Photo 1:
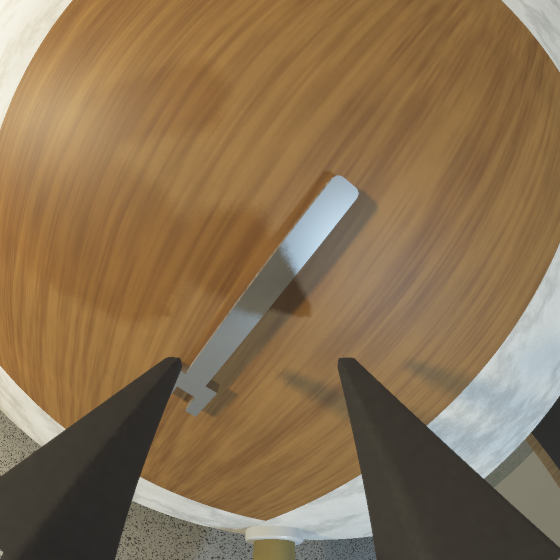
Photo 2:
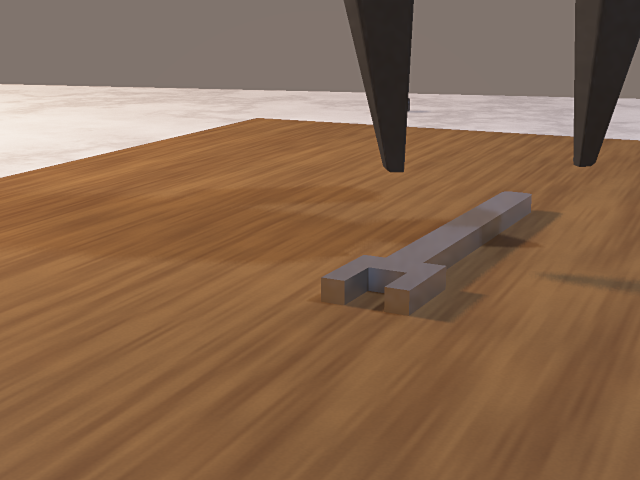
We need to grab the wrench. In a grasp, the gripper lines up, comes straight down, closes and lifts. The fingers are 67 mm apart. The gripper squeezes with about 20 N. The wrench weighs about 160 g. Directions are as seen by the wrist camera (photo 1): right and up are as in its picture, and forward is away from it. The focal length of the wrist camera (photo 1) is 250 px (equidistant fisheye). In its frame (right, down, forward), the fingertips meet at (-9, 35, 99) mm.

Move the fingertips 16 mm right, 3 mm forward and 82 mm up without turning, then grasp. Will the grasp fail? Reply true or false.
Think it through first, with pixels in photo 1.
Open fingertips: (220, 176) and (369, 175)
Their height above the table: 4 mm
Way in: clear.
The fingers overlap it by 4 mm from their tips.
They only catch its edge, so the first finger pushes it aside.
Answer: true
